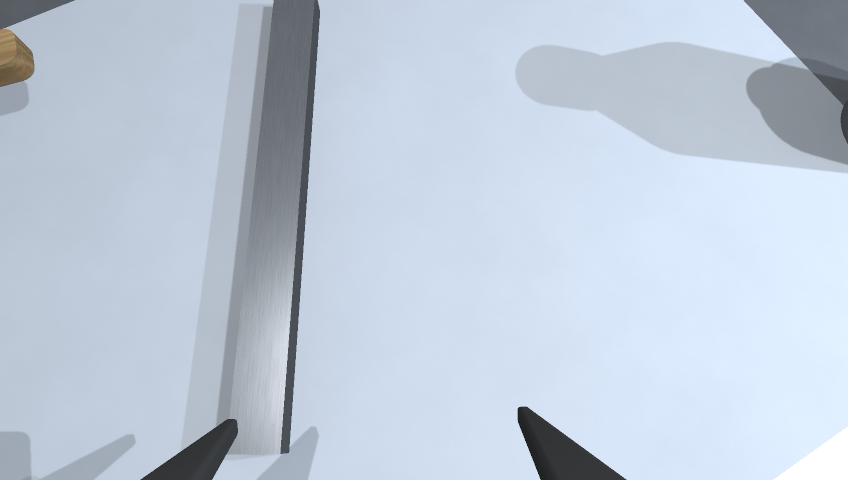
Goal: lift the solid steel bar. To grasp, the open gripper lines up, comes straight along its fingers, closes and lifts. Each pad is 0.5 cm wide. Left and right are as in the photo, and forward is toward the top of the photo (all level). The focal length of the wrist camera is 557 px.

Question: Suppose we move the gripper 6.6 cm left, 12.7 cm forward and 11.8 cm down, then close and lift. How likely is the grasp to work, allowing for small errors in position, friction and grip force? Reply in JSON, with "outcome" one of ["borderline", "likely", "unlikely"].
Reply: {"outcome": "likely"}

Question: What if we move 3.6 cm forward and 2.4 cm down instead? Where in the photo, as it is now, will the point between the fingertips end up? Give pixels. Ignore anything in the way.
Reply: [386, 308]

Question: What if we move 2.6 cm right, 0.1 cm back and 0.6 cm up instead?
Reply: [478, 425]

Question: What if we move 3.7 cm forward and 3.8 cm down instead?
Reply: [388, 314]

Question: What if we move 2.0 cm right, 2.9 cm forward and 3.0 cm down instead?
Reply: [445, 333]
